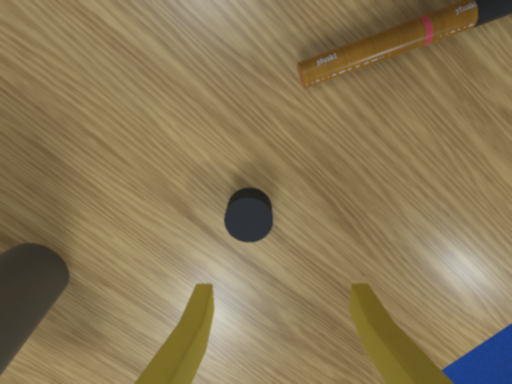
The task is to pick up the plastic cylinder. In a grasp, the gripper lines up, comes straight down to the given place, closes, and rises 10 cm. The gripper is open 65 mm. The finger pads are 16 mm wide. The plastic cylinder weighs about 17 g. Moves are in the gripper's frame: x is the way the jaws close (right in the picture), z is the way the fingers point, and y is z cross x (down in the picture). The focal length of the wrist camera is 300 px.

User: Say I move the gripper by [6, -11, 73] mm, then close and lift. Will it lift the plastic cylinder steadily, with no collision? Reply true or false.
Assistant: false

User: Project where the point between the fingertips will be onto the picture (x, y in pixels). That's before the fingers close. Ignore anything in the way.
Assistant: [282, 215]

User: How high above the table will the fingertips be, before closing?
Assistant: 15 mm

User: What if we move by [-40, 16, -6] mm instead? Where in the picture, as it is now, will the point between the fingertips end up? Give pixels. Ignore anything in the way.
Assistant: [197, 333]

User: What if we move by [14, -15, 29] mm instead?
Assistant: [303, 240]

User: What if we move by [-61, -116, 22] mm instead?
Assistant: [139, 35]

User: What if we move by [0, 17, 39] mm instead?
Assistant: [276, 278]

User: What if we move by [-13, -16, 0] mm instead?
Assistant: [255, 268]

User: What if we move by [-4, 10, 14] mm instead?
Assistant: [272, 295]

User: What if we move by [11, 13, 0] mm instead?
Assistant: [304, 319]
